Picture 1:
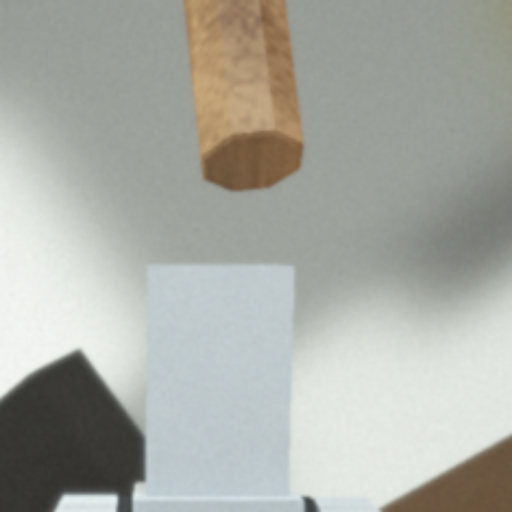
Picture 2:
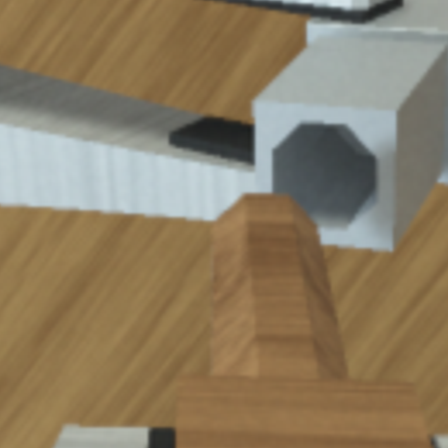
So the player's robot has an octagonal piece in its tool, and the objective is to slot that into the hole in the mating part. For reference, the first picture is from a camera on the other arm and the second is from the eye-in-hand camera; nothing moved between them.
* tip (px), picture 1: (252, 165)
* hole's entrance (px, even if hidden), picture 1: (216, 273)
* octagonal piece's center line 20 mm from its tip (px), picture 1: (234, 11)
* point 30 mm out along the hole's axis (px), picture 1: (219, 3)
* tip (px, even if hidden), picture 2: (263, 243)
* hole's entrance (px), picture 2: (324, 176)
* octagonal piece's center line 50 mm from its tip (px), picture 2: (283, 431)
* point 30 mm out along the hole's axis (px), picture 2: (239, 282)
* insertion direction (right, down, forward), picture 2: [0.34, -0.52, 0.78]
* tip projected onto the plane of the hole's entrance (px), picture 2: (294, 205)
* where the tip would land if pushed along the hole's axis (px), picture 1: (250, 270)
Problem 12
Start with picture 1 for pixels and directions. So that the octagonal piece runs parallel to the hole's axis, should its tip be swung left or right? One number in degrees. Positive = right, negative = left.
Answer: -6.6
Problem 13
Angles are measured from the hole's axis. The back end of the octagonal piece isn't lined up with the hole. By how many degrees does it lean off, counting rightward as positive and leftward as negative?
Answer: -6.6°
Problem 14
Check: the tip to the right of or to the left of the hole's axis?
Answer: right
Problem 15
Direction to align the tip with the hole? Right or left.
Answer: left
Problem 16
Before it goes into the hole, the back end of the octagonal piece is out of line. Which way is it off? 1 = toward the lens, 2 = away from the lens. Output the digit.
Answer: 2
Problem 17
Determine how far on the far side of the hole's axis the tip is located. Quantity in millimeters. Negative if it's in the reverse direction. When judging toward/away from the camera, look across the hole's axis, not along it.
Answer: -3.2
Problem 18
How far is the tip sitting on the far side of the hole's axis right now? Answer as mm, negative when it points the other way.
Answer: -3.2
